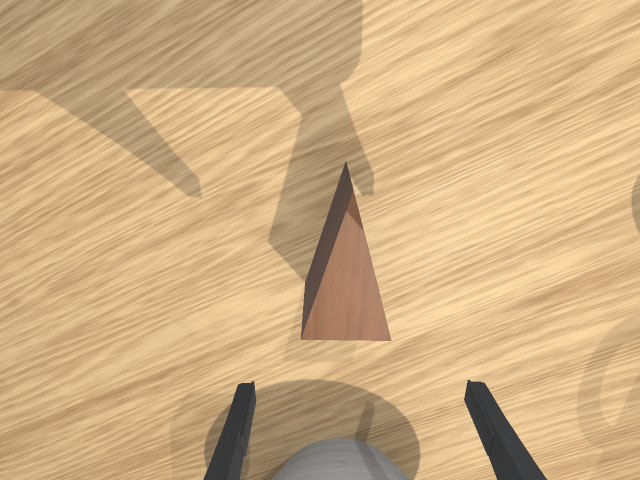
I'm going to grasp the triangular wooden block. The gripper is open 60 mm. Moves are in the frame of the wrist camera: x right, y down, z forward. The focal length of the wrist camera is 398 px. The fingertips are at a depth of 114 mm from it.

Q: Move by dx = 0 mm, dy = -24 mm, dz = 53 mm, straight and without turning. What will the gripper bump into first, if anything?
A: Nothing

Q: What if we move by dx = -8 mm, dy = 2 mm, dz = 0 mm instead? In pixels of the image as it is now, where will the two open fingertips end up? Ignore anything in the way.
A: [227, 397] and [437, 396]

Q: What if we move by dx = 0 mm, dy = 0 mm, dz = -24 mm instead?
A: [237, 432] and [505, 430]

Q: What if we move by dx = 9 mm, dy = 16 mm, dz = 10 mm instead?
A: [289, 429] and [483, 428]

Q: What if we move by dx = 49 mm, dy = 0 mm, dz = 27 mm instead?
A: [407, 362] and [577, 360]

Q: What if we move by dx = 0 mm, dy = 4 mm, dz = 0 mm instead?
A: [255, 403] and [465, 402]

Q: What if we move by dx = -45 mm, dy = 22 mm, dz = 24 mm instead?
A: [136, 427] and [309, 426]
